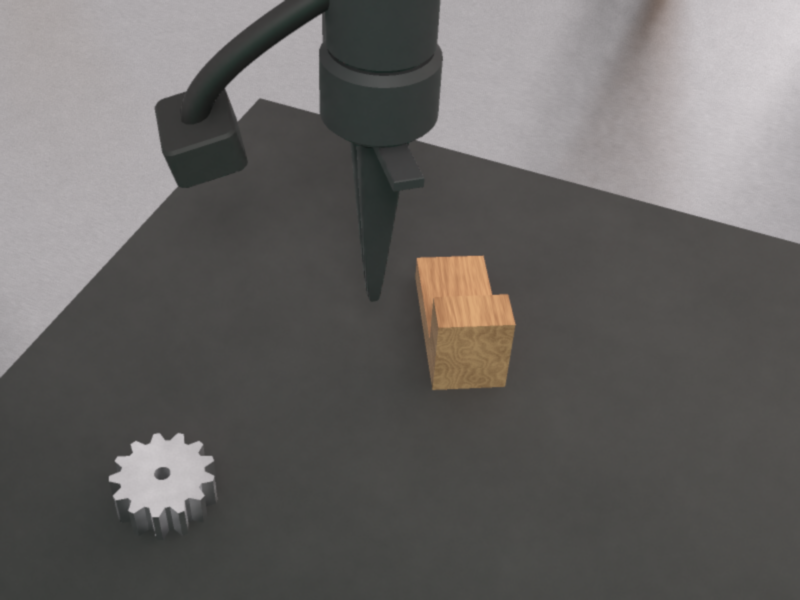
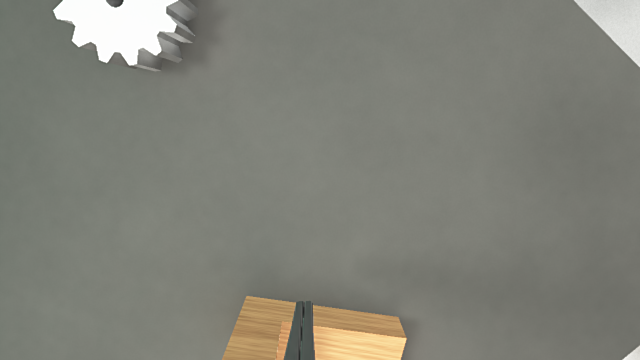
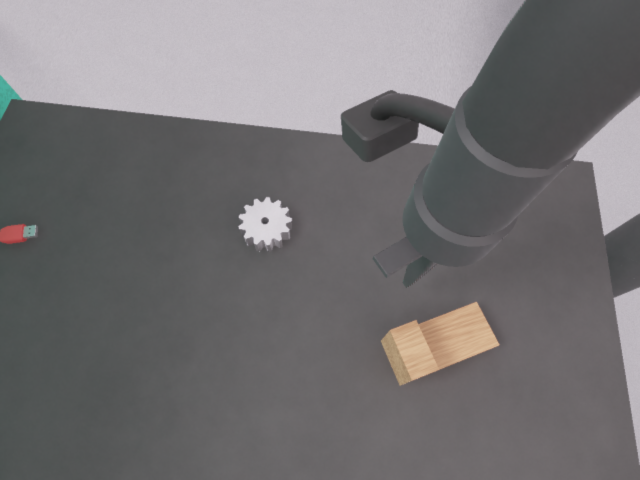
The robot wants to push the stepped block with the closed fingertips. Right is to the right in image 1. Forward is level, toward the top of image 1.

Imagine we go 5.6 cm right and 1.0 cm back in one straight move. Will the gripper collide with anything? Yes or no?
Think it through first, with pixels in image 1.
Path of the gripper's tip: (373, 297) to (470, 312)
Height above the table: 4.5 cm to 4.5 cm
After 3.1 cm, a finger hits the stepped block at (433, 298).
Answer: Yes
